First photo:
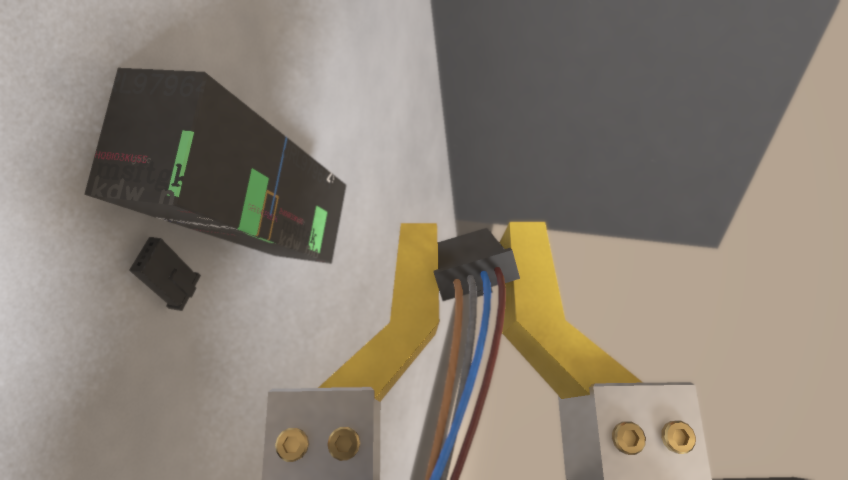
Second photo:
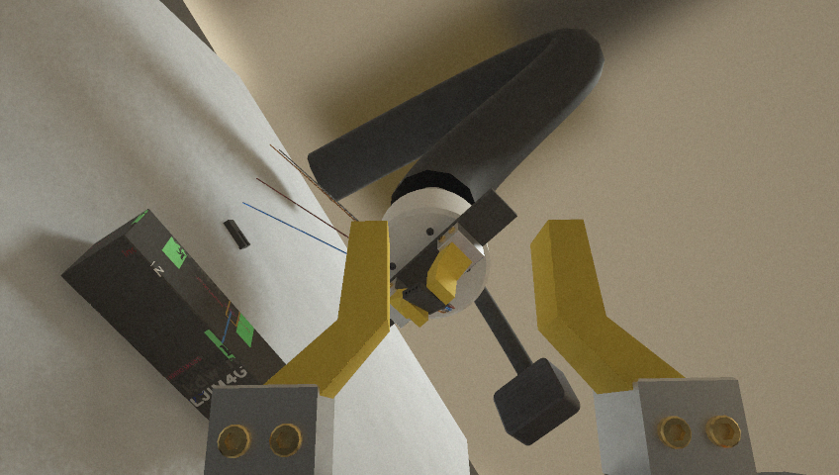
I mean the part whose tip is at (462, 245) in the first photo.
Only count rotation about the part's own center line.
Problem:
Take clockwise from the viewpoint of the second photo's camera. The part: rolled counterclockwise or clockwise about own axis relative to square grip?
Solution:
Clockwise
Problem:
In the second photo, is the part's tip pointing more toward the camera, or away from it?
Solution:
Toward
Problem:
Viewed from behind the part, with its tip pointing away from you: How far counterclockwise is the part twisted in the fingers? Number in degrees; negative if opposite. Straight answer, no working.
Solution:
16.6
